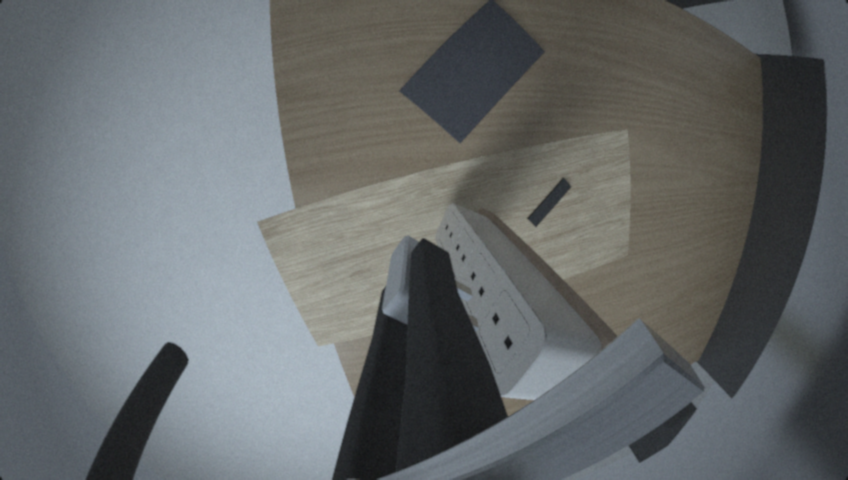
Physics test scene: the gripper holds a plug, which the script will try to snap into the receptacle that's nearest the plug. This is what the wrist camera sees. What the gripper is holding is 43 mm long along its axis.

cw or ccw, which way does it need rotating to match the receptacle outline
ccw
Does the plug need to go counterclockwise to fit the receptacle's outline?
Yes
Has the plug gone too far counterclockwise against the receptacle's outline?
No
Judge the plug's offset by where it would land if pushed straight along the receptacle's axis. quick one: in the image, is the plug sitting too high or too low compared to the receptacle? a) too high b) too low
a
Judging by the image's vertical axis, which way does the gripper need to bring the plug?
Down
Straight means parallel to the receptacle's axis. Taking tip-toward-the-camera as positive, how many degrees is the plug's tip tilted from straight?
-4 degrees
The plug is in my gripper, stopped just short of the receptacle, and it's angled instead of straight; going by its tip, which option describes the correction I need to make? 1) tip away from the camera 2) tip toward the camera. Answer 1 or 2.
2
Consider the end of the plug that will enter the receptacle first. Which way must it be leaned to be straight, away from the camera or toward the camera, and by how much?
Toward the camera, 4°
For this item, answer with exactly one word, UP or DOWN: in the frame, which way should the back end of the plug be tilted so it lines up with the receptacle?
DOWN
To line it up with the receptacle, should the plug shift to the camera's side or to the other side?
the other side
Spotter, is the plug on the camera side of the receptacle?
Yes
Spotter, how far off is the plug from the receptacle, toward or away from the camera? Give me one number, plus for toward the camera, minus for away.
+15.7 mm
